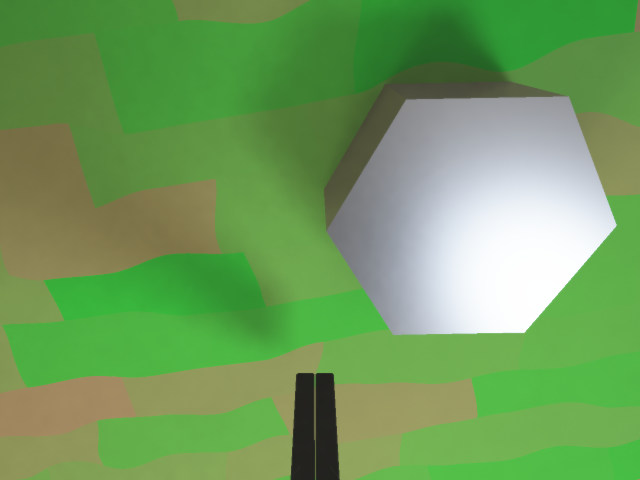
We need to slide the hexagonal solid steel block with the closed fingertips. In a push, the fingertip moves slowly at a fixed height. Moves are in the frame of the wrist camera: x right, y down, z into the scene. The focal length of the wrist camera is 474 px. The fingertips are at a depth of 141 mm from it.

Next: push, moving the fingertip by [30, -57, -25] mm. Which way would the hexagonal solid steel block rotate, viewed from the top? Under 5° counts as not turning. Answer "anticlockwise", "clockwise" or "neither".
clockwise
